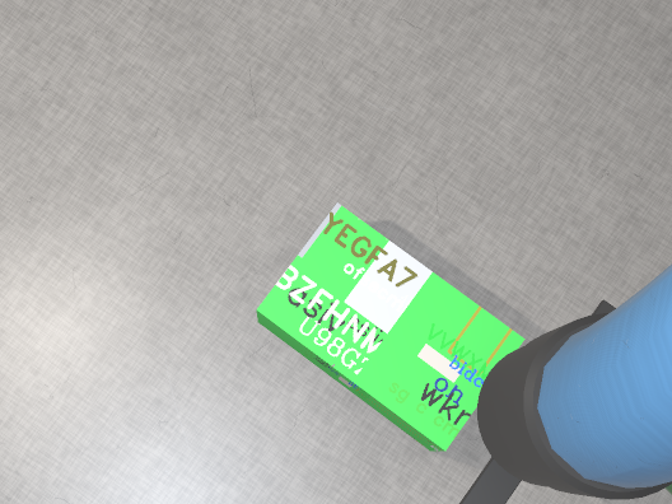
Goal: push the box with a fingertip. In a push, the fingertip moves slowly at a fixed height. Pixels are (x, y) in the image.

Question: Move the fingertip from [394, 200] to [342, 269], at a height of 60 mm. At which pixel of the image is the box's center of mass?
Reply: [385, 330]

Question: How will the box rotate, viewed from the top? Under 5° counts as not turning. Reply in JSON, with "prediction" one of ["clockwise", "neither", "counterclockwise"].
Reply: {"prediction": "counterclockwise"}
